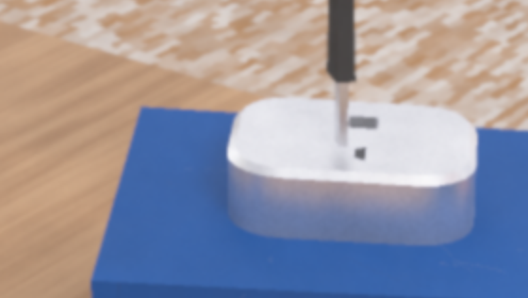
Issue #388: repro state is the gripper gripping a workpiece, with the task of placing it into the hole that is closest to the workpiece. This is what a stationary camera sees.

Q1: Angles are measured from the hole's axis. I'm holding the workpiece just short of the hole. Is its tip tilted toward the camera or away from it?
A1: Toward the camera.

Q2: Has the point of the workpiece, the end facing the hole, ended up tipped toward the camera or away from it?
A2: Toward the camera

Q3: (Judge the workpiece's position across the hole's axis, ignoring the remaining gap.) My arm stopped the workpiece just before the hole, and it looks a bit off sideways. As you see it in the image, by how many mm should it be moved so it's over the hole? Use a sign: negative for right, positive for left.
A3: -3.9 mm

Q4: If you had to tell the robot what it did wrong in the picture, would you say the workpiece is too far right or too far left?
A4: I'd say it's too far left.

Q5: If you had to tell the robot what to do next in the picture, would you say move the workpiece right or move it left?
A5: I'd say move it right.
